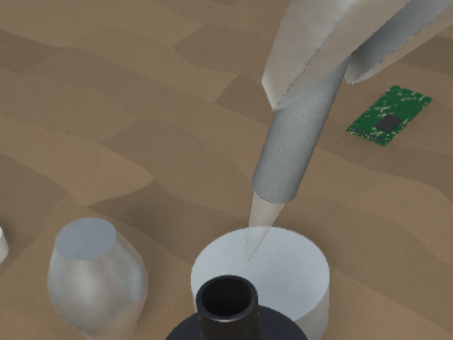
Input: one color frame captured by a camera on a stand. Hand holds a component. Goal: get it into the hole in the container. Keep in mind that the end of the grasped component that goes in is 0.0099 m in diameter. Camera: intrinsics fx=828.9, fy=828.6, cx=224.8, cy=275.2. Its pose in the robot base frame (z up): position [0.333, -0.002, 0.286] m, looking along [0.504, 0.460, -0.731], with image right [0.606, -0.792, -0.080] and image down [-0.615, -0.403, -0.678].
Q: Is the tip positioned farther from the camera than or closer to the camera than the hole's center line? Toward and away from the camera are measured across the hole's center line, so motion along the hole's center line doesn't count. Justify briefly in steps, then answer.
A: Tip at (246, 259), hole at (226, 296)
Gap along the axis ≈ 6.8 mm
Pushed straight in, it lands at (247, 275)
Its miss has a component of 19.6 px farther from the camera
Scale that way ≈ 2.45 px/mm
Offset = 19.6 / 2.45 = 8.0 mm
So: Farther
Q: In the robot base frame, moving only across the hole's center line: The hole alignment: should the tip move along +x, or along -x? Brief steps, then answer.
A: Move right ≈ -7.1 mm, along [0.66, -0.75, 0.00]
Move farther from the camera ≈ -8.0 mm, along [0.75, 0.66, 0.00]
x: -7.1 × 0.66 + -8.0 × 0.75 = -10.7 mm
So: -x
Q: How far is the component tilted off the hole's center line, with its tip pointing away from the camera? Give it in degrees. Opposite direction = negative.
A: 1
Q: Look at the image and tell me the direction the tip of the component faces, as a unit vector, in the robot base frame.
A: [-0.19, 0.25, -0.95]
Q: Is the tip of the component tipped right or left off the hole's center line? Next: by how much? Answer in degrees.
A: Left, 18°
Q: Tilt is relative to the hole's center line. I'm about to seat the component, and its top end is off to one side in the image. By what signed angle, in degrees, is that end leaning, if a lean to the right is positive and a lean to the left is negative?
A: 18°
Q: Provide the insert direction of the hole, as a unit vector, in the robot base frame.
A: [0.00, 0.00, -1.00]
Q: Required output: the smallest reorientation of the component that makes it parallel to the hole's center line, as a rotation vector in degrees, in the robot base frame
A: [-14, -11, 0]
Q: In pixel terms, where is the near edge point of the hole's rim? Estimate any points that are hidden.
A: (228, 316)
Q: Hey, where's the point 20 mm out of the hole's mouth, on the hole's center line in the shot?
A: (220, 250)
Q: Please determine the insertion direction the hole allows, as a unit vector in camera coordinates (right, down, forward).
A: [0.08, 0.68, 0.73]
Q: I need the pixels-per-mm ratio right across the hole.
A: 3.3
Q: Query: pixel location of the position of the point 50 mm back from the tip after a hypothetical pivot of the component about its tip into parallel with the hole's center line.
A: (234, 124)
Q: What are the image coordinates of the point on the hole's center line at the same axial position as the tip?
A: (224, 281)
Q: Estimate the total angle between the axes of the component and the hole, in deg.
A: 18°
